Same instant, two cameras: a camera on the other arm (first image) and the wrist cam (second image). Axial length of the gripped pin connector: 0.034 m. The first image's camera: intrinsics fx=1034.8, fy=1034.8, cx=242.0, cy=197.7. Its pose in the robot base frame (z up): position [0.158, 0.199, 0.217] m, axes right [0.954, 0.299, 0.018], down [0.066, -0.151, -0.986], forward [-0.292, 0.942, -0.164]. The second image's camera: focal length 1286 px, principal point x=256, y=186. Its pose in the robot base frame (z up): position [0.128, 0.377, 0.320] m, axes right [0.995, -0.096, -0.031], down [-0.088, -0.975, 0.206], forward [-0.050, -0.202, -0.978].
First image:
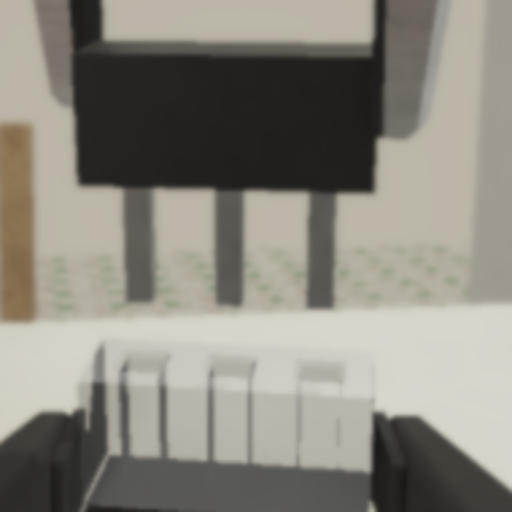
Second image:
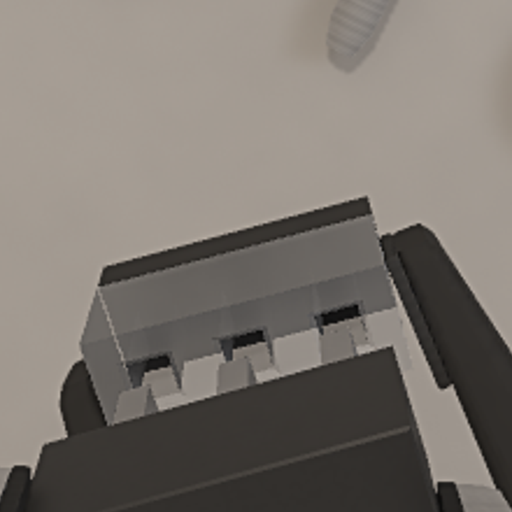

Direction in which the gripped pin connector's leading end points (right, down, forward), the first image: [0.00, 0.96, 0.27]
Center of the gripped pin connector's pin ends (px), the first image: x=230, y=301
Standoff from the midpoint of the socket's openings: 8 mm
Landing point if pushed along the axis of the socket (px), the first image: x=230, y=359

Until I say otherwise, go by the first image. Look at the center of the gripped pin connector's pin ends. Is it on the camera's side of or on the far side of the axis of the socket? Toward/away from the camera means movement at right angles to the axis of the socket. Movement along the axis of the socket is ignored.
Far side

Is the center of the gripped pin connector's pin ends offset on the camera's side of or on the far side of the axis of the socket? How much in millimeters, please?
2 mm to the far side
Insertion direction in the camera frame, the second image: [0.00, -0.31, 0.95]

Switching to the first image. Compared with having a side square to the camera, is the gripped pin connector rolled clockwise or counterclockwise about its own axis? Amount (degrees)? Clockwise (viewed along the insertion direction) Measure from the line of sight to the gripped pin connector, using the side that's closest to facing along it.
6° clockwise
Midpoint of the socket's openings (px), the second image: x=246, y=357
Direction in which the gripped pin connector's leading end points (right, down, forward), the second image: [0.00, -0.31, 0.95]
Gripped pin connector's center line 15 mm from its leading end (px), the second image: x=235, y=438
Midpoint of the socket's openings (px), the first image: x=230, y=366

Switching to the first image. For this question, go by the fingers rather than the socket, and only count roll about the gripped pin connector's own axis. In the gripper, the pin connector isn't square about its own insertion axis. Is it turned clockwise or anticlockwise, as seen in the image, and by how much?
anticlockwise, 20°

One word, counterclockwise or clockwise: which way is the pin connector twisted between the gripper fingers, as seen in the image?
counterclockwise
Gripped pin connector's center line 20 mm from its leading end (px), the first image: x=229, y=155

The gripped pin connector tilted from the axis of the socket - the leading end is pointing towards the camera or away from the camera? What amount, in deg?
0°
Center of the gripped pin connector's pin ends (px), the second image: x=238, y=373

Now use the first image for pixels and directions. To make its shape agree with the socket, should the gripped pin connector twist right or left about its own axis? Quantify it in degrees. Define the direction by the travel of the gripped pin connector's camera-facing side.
1° left
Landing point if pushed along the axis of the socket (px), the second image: x=239, y=342
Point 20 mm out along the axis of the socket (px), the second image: x=244, y=439
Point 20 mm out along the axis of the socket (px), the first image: x=229, y=223

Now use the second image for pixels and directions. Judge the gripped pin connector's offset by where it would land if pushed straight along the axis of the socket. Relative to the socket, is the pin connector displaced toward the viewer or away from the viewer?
Toward the viewer

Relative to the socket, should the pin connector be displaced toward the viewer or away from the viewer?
Away from the viewer
